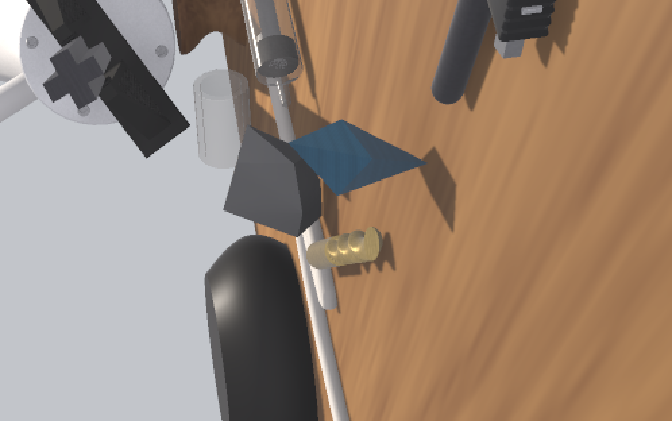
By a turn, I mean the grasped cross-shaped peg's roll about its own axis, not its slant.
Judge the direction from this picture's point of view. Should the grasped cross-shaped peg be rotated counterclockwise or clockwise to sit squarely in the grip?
counterclockwise
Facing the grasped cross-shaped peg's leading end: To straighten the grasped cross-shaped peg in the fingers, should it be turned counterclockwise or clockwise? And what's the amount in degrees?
7.5 degrees counterclockwise
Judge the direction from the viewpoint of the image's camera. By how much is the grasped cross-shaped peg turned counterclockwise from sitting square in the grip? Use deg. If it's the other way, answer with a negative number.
-7.5
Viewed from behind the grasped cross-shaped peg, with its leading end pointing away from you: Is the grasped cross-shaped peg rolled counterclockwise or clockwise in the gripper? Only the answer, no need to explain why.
counterclockwise
